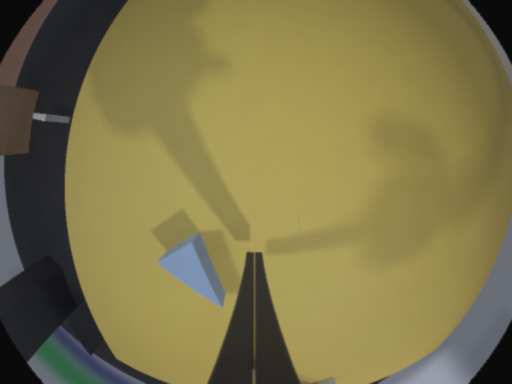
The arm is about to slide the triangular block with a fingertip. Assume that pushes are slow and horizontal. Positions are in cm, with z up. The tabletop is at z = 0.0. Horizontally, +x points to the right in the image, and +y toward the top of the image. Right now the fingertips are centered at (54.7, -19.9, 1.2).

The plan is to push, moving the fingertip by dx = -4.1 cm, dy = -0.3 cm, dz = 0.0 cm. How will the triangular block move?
It slides, and turns counterclockwise by about 25° (seen from above).

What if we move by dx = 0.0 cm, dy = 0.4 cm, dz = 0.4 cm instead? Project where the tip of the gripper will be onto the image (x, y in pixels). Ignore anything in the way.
(254, 255)

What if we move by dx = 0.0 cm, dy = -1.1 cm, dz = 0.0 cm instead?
(254, 273)
